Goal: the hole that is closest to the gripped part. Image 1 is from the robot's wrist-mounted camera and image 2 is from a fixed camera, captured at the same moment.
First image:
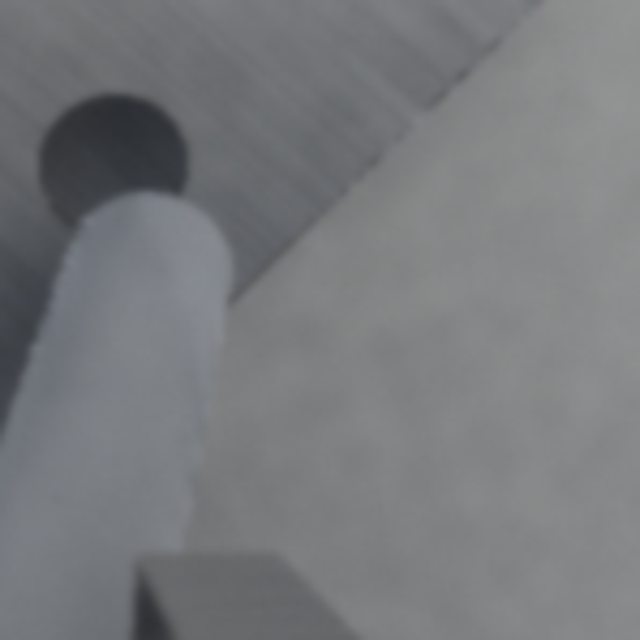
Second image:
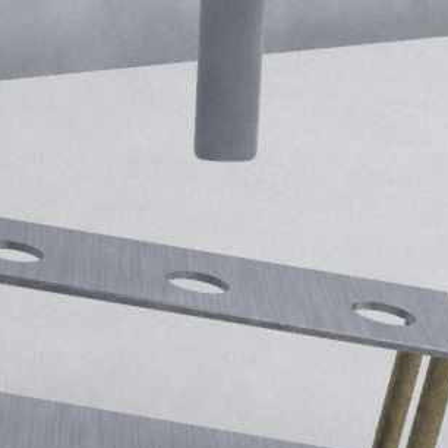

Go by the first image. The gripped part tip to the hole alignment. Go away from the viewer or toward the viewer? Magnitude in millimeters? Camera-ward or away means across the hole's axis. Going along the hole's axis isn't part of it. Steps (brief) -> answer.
The first image: tip at (150, 264), hole at (113, 165)
The second image: tip at (225, 157), hole at (197, 281)
Let g be the gap along the axis, d the offset away from the first image's camera, and s the offset to the right in the first image
s ≈ 0.6 mm
In the first image it looks 7.4 mm out along the axis: 0.28 g + 0.96 d = 7.4
In the second image it looks 22.8 mm out along the axis: 0.95 g - 0.27 d - 0.13 s = 22.8
Solving: g = 24.3 mm, d = 0.6 mm
Answer: toward, 0.6 mm
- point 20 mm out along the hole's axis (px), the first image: (134, 240)
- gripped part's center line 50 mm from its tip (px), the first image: (63, 588)
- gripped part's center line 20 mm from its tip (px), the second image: (230, 45)
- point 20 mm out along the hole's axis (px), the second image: (219, 178)
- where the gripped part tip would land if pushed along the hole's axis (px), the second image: (198, 283)
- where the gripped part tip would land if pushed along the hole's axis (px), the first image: (122, 171)
